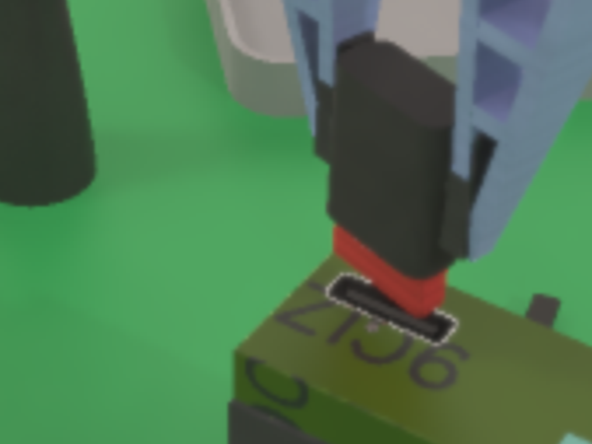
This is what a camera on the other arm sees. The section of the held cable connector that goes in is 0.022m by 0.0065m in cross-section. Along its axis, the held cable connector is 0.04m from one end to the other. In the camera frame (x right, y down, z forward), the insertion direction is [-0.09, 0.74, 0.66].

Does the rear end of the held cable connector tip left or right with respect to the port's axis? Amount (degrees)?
0 degrees
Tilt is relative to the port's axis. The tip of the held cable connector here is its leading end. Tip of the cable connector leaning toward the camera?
No
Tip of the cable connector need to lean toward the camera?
Yes
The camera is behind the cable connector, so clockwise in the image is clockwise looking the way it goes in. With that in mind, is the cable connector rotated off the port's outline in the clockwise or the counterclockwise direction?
It's rotated off in the clockwise direction.
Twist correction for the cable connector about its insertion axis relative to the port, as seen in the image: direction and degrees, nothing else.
counterclockwise 17°
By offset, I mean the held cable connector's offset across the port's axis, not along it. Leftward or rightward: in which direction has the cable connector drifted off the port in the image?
Leftward
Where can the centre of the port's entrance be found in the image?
[391, 308]
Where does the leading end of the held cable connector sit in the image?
[387, 276]
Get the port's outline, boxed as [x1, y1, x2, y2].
[327, 275, 455, 342]
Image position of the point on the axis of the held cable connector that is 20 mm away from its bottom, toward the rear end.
[396, 183]
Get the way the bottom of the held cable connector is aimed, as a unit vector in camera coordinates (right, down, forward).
[-0.09, 0.72, 0.69]
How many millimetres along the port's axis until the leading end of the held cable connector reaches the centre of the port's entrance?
8 mm
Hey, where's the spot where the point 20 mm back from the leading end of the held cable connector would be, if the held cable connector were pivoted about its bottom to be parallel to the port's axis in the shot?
[396, 180]
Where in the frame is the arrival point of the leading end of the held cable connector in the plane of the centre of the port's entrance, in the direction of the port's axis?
[383, 313]
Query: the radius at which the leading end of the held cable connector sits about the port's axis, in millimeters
2
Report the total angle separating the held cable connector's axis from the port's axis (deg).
2
